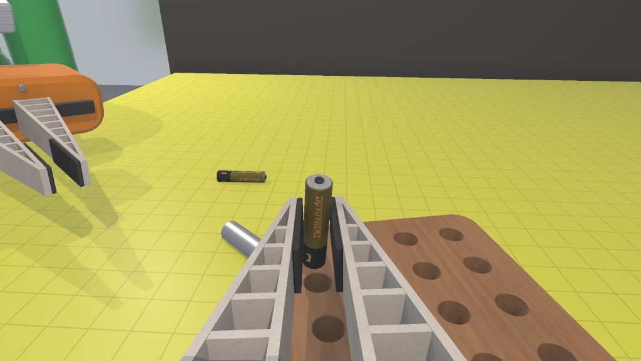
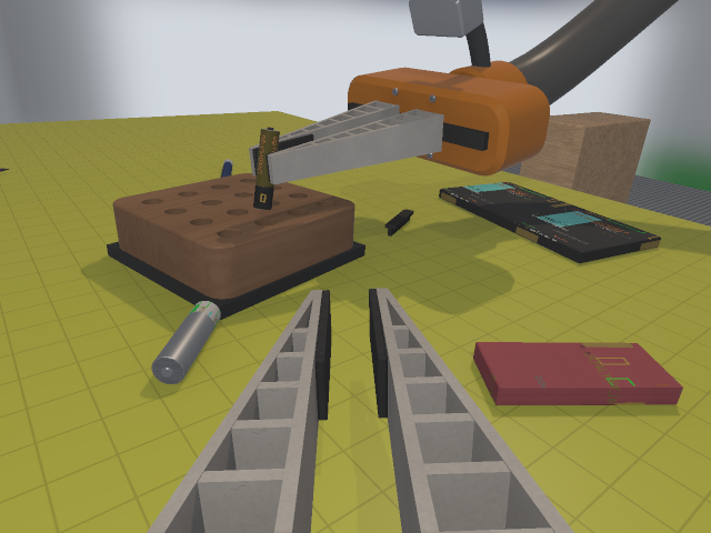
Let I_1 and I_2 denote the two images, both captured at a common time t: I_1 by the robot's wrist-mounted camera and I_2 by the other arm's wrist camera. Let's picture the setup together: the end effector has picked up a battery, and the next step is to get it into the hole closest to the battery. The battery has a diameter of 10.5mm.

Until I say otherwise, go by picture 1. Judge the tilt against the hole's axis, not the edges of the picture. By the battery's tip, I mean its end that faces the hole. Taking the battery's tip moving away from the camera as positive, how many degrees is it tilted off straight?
10°
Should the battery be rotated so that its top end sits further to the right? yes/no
no
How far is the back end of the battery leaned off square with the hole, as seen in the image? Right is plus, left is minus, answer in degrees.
3°
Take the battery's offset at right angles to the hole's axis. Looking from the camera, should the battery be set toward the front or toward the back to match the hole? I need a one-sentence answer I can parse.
It should be set toward the front.
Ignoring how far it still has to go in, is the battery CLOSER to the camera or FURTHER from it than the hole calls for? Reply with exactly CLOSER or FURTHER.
FURTHER
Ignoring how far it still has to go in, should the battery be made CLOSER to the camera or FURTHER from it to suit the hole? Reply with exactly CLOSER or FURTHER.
CLOSER
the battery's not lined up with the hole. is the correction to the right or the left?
to the right
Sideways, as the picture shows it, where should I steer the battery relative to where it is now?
Further right
